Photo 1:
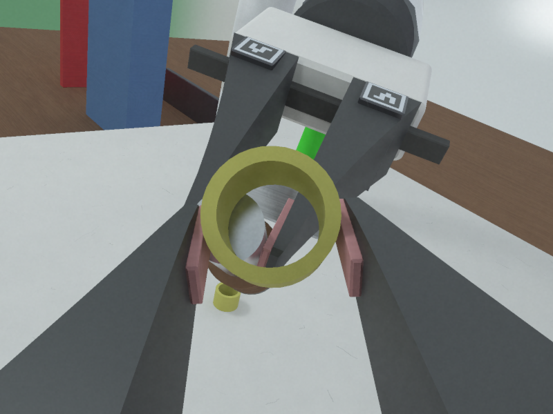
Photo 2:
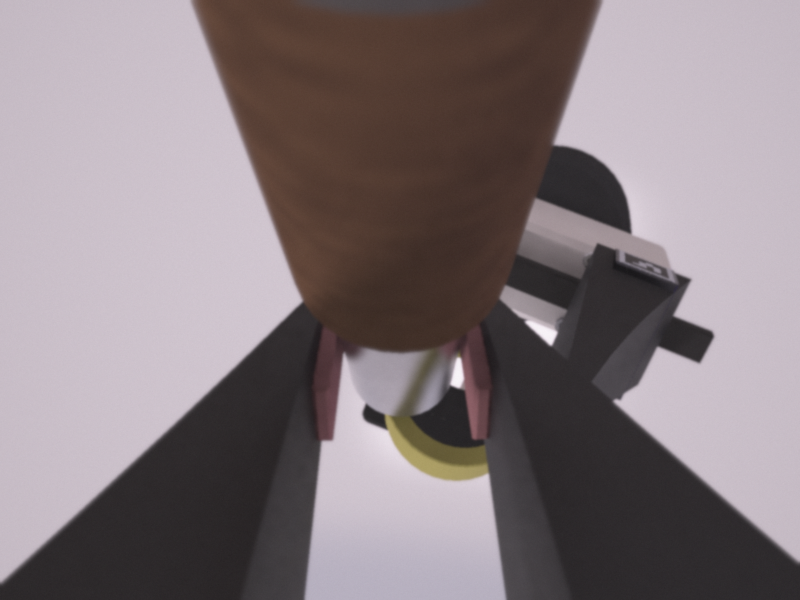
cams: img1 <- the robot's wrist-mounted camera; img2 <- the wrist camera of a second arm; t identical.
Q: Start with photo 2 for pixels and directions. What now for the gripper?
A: Move the held ring 11.0 mm left and 1.8 mm to the far side. Then guide it straight on.
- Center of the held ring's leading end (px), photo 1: (273, 228)
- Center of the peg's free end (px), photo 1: (226, 226)
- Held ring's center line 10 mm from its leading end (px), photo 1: (272, 221)
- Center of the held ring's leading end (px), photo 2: (463, 385)
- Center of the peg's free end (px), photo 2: (401, 365)
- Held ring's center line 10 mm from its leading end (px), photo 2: (458, 398)
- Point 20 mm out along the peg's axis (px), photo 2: (402, 393)
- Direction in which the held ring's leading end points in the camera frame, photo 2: [0.00, -0.34, -0.94]
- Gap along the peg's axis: 0.9 mm
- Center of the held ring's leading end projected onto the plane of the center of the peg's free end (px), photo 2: (463, 384)
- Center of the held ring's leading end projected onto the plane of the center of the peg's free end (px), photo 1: (273, 229)

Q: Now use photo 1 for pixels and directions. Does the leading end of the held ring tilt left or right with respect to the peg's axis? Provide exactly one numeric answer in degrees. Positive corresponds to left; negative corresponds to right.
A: -1

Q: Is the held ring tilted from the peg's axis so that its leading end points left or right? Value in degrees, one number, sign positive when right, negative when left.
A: 1
